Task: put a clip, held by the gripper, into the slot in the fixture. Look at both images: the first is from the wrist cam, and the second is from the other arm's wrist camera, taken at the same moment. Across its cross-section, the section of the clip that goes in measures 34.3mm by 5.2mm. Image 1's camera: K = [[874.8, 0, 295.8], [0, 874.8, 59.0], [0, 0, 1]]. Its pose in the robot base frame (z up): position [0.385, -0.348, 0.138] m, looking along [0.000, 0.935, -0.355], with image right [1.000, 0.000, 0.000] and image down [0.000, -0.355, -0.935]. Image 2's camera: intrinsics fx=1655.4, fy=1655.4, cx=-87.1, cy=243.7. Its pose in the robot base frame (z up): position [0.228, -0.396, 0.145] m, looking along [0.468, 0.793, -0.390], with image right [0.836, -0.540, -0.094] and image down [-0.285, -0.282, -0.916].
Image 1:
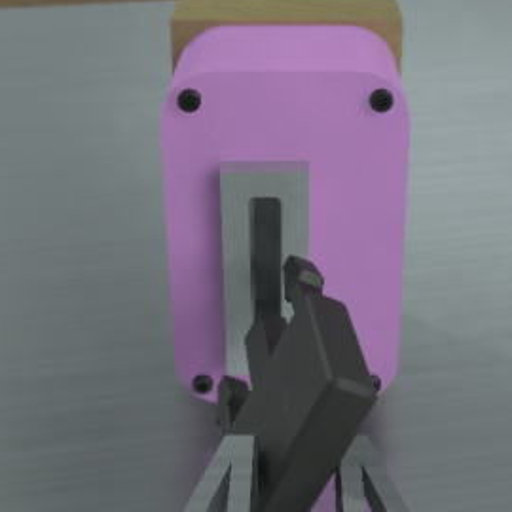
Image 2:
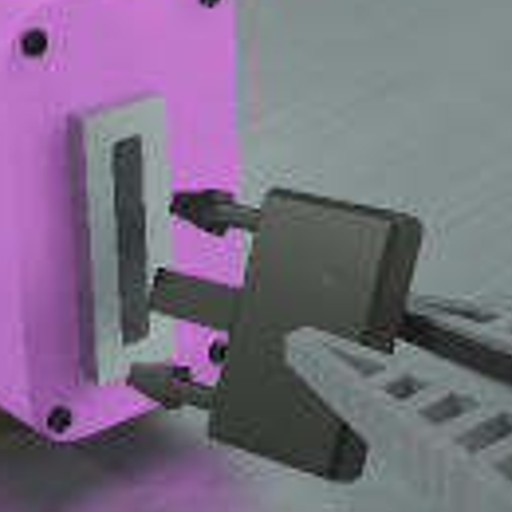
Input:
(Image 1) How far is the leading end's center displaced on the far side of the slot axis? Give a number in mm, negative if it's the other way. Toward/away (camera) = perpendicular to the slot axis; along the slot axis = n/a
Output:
5.9

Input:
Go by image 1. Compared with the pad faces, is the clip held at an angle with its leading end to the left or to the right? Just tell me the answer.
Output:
Left

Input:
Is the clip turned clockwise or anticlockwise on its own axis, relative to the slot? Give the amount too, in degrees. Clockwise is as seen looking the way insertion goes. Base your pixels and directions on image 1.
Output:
Clockwise, 27°

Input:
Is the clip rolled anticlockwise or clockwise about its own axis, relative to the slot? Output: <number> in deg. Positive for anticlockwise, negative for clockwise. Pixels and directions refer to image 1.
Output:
-27

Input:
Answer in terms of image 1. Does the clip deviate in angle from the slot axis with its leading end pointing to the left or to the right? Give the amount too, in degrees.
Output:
Left, 8°

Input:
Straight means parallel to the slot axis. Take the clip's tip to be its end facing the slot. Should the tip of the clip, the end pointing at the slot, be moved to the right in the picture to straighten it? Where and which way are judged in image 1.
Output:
Yes

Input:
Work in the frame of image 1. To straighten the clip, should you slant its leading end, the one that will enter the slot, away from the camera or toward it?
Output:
toward

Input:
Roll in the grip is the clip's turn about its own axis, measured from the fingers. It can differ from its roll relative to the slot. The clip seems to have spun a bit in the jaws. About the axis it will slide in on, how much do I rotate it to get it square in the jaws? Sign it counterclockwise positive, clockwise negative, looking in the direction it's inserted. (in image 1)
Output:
27°

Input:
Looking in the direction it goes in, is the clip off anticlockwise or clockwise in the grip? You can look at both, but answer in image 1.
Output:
clockwise
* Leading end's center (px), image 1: (264,326)
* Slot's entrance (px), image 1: (266,278)
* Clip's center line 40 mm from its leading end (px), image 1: (295,492)
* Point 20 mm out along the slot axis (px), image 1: (262,348)
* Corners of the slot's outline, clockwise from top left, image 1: (248,197), (281,197), (282,354), (251,354)
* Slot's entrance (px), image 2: (131,242)
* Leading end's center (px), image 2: (160,289)
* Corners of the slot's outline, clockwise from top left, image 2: (111,143), (141,133), (150,336), (121,348)
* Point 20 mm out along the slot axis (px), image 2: (218,280)
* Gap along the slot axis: 6.6 mm
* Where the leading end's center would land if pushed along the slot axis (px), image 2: (132,277)
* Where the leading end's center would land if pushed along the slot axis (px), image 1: (265,304)

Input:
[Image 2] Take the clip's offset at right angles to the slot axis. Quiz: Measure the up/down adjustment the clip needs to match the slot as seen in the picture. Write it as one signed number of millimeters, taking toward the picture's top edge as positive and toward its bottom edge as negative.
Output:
+4.9 mm

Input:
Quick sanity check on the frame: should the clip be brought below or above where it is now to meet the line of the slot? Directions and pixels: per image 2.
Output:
Above
